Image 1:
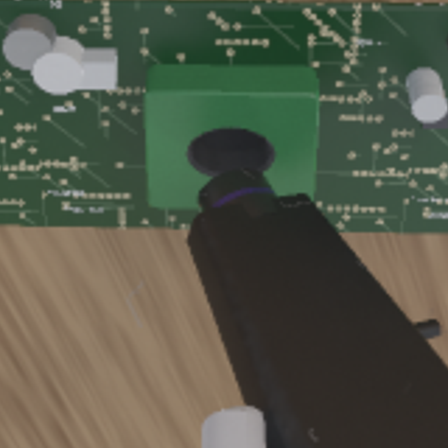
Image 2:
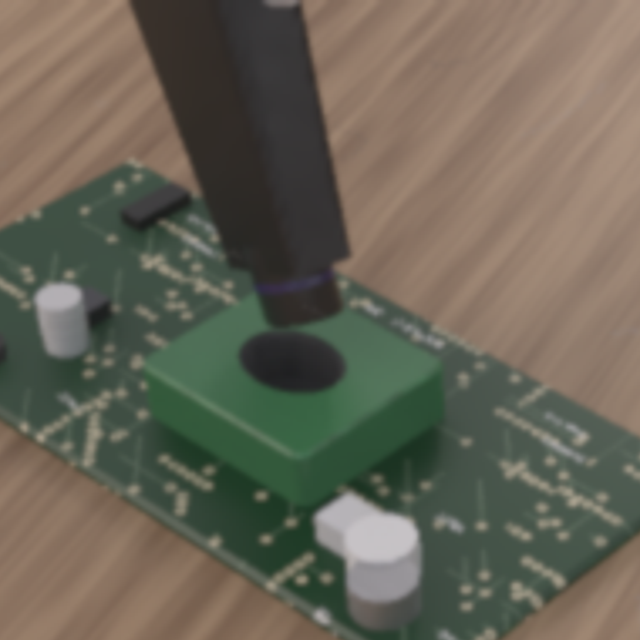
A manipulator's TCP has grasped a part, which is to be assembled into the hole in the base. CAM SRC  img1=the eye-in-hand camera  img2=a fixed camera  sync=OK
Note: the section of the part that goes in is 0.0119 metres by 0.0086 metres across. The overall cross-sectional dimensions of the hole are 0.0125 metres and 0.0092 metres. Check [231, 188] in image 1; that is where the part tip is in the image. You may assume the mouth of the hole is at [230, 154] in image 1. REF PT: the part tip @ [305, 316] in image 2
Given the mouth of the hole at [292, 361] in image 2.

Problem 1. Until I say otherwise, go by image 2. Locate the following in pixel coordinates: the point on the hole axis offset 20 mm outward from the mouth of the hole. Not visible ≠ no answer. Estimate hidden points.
[273, 209]
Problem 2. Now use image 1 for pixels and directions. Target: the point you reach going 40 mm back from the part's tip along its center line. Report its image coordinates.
[367, 425]
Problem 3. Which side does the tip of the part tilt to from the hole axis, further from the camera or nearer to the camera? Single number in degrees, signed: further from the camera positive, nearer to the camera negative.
-9
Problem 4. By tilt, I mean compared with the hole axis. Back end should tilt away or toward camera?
toward
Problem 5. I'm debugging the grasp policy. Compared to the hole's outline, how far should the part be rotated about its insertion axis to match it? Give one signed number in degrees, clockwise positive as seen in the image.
-14°
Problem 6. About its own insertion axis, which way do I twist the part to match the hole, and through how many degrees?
Counterclockwise, through 14 degrees.
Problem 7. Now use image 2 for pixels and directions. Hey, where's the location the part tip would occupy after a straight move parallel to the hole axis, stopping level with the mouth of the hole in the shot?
[309, 350]
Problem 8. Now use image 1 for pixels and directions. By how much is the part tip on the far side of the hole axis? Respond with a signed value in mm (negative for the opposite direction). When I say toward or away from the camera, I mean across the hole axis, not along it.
2.7
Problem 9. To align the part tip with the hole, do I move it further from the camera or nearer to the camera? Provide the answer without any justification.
nearer
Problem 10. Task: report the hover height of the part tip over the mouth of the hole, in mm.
4.7 mm
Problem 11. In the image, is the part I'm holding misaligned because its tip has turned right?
No
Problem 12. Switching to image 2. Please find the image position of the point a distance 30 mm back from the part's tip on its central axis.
[226, 44]
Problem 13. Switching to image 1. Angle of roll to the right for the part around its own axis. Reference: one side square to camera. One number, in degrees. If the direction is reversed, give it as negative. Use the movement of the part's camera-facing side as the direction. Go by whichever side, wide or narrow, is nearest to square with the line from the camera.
35
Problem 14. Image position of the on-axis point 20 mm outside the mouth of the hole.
[231, 250]
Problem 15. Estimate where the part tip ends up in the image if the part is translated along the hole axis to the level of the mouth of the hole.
[231, 167]
